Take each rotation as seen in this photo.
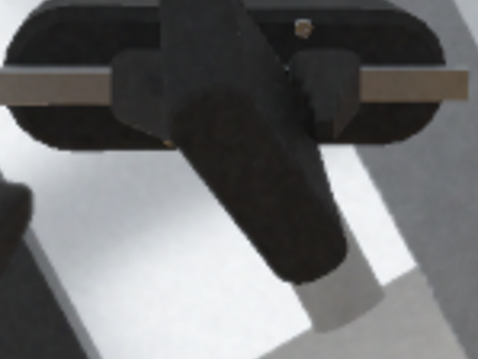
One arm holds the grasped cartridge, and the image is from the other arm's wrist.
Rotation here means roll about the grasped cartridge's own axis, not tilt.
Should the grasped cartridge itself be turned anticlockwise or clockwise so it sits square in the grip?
clockwise

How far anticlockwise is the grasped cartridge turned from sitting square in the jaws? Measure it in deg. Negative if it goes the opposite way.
32
